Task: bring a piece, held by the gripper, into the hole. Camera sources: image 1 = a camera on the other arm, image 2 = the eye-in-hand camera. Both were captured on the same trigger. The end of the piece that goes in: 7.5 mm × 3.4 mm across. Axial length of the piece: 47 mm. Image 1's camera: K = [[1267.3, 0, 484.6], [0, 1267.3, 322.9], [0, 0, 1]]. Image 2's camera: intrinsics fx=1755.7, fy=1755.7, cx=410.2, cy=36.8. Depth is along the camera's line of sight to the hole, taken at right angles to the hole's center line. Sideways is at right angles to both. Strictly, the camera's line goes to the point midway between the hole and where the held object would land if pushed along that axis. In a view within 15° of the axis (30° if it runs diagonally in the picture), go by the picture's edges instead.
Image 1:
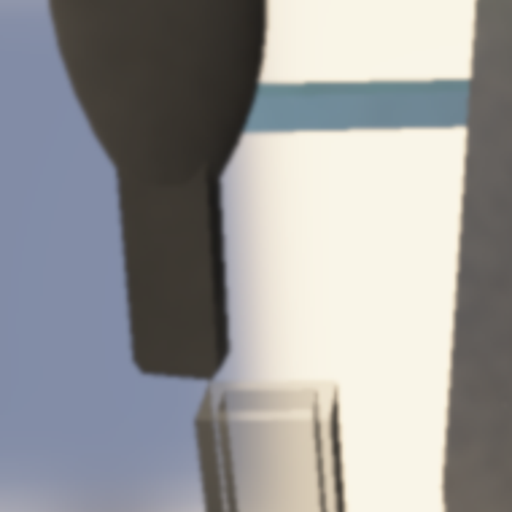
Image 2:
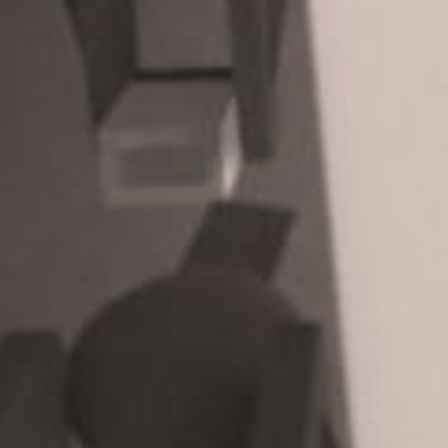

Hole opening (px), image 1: (267, 399)
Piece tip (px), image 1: (182, 370)
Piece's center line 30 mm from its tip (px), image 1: (158, 21)
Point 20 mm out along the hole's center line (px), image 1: (245, 169)
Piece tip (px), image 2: (255, 219)
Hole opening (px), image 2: (161, 166)
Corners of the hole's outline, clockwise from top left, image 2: (115, 147), (204, 144), (207, 185), (118, 188)
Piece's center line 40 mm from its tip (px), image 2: (173, 410)
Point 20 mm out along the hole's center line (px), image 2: (125, 237)
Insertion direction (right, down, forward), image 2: [0.00, -0.20, 0.98]
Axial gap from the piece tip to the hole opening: 0.3 mm
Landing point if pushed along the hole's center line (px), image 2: (255, 218)
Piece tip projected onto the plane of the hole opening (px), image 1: (183, 373)

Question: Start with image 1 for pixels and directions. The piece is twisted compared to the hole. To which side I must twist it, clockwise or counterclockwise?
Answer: Counterclockwise

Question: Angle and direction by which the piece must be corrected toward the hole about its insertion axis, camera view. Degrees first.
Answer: 9° counterclockwise

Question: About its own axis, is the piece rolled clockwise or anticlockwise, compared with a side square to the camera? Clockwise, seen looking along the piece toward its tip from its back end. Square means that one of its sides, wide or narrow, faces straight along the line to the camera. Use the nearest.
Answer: Clockwise

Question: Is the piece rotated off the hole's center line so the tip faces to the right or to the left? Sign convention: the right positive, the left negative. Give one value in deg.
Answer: -3

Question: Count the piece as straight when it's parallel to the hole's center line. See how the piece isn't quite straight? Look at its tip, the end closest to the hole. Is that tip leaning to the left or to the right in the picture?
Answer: Left

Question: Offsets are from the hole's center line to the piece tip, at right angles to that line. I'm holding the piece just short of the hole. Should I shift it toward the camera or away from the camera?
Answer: I should shift it toward the camera.

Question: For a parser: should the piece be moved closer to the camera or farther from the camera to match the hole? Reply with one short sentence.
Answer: It should be moved closer to the camera.

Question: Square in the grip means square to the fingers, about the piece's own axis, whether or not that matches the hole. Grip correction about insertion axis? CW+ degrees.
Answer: -9°
